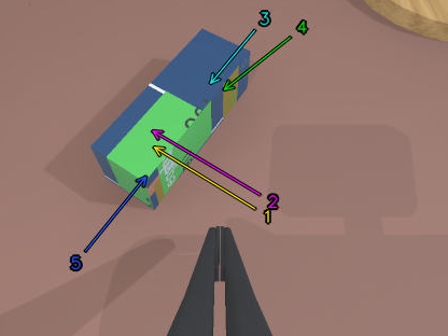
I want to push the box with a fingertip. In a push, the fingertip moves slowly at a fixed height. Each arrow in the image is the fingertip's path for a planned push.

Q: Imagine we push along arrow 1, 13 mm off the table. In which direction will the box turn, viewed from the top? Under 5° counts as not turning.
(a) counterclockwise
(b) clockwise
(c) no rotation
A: b
